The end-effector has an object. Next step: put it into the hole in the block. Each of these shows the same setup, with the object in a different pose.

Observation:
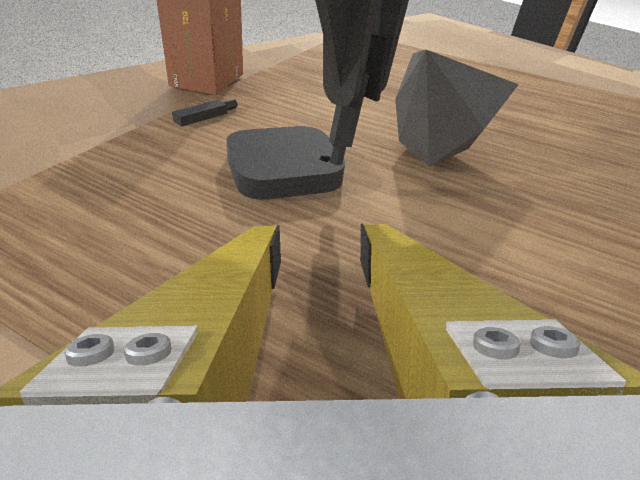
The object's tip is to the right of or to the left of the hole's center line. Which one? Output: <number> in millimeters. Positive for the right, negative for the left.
4.9
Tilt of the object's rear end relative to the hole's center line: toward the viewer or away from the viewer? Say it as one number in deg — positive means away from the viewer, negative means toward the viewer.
4
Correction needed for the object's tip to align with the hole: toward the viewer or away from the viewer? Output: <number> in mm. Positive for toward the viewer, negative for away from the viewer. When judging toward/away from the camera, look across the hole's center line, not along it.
-11.7
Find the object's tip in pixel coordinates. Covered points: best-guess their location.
[335, 162]
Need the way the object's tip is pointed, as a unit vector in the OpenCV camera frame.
[-0.18, 0.79, 0.58]

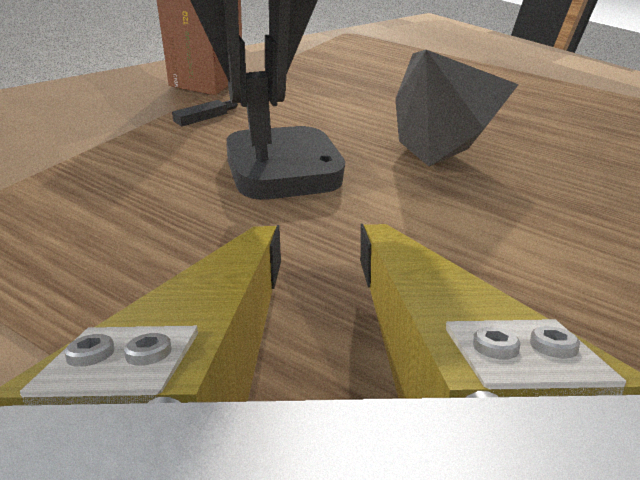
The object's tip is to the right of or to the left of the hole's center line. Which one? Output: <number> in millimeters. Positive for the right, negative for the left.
-29.7
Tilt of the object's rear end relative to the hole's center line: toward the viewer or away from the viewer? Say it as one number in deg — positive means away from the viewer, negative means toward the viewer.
-7
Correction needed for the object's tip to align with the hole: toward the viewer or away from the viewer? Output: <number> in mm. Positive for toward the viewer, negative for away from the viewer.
-4.7
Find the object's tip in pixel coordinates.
[262, 158]
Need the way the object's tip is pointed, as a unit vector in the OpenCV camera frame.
[-0.02, 0.69, 0.72]

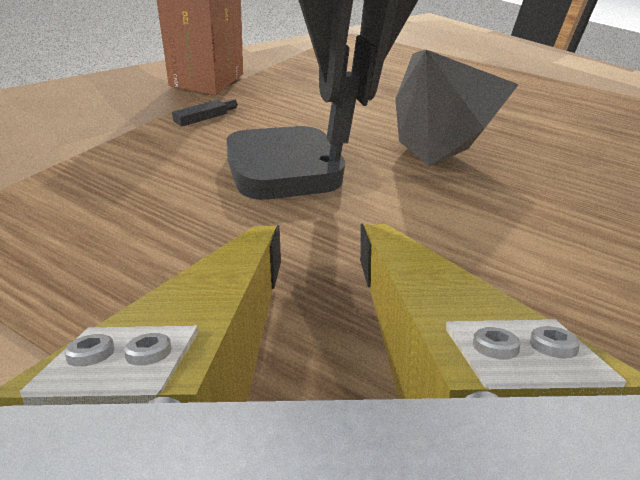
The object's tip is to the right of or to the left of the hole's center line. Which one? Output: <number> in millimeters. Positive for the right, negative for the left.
4.0
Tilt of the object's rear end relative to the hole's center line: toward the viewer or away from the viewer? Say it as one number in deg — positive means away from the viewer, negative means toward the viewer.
1
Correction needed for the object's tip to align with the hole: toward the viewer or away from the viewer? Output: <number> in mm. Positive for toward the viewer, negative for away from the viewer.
0.6
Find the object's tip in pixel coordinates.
[334, 158]
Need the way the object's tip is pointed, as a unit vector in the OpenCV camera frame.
[-0.13, 0.77, 0.63]

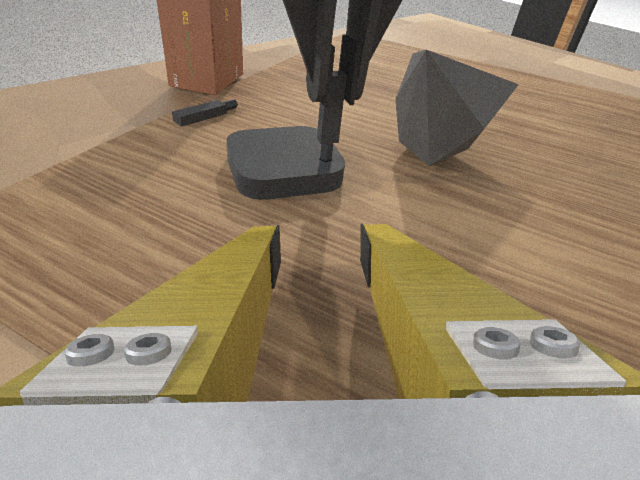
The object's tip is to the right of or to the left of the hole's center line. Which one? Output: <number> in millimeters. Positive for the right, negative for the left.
0.0
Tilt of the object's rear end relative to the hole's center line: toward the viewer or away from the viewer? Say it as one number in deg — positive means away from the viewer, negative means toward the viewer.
0
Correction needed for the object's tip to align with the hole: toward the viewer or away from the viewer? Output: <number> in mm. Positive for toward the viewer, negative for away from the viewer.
0.0
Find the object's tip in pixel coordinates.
[325, 158]
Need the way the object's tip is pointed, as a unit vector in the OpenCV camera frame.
[-0.08, 0.77, 0.64]
